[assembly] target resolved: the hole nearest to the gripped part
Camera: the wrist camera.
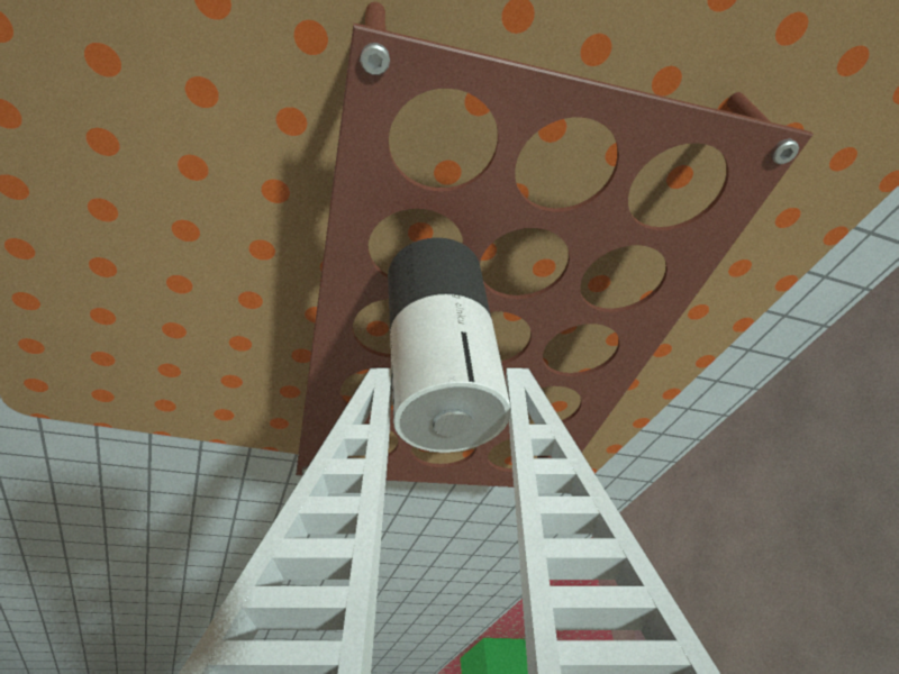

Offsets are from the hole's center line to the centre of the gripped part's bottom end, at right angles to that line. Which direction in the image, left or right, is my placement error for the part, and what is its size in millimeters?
Right, 4.5 mm
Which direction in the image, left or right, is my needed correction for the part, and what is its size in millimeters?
Left, 4.5 mm
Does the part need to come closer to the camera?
Yes.
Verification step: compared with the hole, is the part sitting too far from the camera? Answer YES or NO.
YES
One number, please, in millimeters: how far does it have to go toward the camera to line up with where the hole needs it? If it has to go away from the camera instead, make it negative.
+3.6 mm
